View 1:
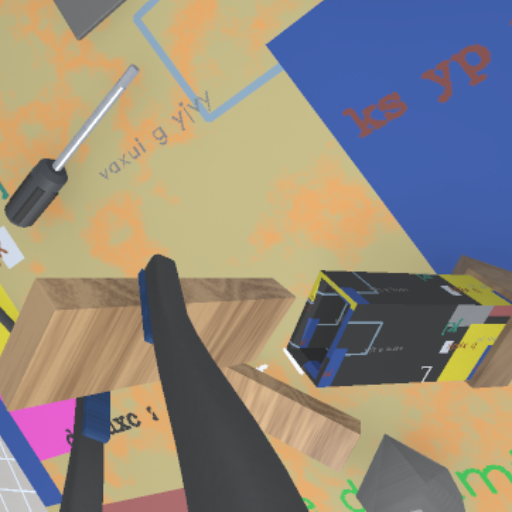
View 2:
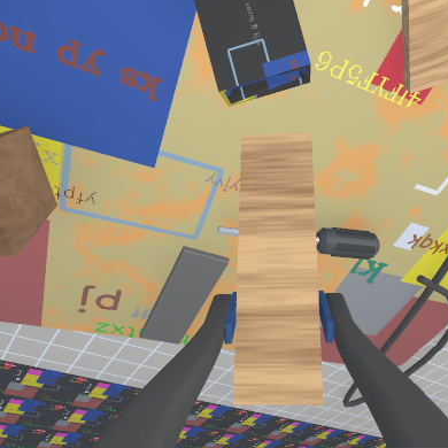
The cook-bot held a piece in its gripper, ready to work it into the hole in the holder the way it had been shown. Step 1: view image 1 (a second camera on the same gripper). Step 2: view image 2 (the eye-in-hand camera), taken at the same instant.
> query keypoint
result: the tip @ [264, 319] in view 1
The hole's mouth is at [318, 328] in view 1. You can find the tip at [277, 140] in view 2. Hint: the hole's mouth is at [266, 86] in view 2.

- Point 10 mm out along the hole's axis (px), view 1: [289, 328]
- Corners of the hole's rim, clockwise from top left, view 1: [322, 284], [345, 305], [313, 371], [294, 348]
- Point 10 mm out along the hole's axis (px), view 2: [274, 115]
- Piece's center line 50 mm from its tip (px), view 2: [278, 287]
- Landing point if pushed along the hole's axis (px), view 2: [263, 90]
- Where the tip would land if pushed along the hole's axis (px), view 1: [315, 319]

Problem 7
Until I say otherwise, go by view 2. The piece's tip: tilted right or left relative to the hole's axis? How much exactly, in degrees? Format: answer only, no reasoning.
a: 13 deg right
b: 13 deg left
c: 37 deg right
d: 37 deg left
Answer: a

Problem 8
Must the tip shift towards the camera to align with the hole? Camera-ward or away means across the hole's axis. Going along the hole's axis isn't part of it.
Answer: Yes

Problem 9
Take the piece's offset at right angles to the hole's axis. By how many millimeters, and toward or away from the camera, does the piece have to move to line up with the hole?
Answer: 2.3 mm toward the camera.

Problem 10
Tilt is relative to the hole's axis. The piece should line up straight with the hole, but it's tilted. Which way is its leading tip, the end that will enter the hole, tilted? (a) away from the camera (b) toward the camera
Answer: a

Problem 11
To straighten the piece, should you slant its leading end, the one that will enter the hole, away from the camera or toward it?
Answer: toward

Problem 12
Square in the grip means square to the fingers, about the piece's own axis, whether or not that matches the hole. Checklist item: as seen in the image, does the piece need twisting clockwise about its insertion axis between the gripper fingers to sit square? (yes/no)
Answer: Yes

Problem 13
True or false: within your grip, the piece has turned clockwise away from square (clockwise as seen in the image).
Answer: False
